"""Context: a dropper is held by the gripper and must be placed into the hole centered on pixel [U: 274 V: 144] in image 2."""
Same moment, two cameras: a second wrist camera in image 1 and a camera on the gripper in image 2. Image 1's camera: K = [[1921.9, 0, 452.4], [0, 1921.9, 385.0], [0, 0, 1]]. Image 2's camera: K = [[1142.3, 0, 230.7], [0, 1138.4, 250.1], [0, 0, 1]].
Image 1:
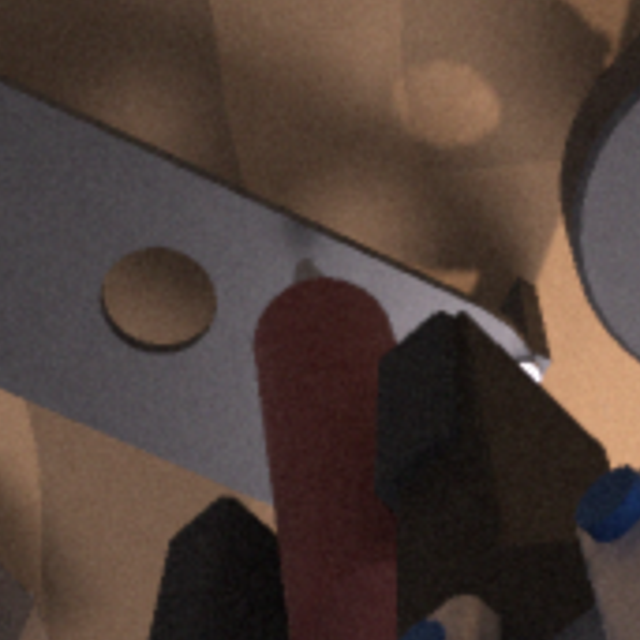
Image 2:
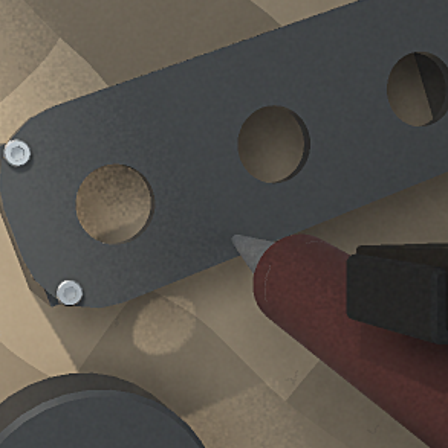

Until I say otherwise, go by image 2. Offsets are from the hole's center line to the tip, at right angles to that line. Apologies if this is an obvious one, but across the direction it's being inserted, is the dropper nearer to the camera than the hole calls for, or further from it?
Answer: nearer

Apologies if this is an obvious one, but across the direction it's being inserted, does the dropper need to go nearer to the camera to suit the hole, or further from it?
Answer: further

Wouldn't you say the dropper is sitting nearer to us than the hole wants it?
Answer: Yes

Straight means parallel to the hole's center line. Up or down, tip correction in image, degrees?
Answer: Down 8°

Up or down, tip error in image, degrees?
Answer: Up 8°

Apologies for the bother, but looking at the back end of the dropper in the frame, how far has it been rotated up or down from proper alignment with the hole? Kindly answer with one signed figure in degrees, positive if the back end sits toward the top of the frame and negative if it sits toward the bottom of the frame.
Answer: -8°

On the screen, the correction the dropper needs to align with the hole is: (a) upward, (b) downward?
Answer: (a) upward

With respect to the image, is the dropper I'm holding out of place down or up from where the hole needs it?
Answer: down
